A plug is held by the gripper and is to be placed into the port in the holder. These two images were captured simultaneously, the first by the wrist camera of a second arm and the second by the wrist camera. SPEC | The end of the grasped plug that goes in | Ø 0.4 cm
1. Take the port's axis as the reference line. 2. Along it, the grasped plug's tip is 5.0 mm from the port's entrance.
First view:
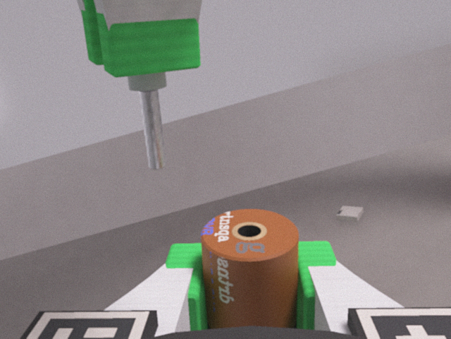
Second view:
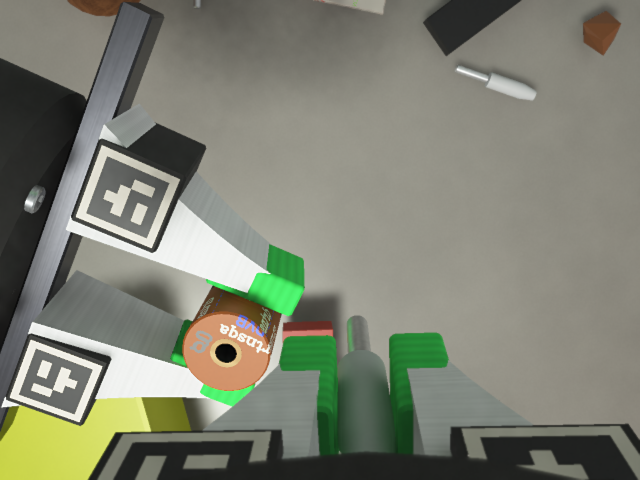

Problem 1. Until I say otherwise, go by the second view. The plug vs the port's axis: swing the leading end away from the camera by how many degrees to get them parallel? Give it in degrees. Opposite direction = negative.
-0.7

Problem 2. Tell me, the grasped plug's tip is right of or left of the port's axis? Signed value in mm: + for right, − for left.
23.8

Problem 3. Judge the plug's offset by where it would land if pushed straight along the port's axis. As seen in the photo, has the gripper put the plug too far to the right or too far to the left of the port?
It has put it too far to the right.

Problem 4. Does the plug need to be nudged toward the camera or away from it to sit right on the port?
Away from it

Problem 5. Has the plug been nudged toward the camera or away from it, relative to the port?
Toward it

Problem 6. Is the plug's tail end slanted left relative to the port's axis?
no

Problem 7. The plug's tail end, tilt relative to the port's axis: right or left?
right

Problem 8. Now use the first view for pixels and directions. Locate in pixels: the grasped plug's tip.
[158, 167]

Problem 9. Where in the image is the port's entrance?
[249, 231]

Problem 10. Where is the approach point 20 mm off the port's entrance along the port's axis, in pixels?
[246, 127]

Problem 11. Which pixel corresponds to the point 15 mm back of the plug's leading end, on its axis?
[149, 101]

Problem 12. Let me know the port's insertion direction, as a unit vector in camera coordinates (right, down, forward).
[0.04, 0.92, 0.39]

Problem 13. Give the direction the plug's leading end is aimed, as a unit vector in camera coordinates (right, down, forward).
[0.06, 0.93, 0.37]

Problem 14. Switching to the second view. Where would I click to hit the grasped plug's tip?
[356, 323]

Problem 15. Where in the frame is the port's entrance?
[225, 353]

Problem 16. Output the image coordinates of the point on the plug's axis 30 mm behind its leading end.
[365, 414]

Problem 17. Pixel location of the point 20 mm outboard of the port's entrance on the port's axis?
[203, 408]

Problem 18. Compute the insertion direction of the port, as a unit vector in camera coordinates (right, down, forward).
[0.05, -0.31, 0.95]

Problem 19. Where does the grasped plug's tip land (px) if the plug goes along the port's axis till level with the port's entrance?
[356, 312]

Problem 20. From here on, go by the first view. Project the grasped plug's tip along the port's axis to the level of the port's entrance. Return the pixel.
[160, 188]
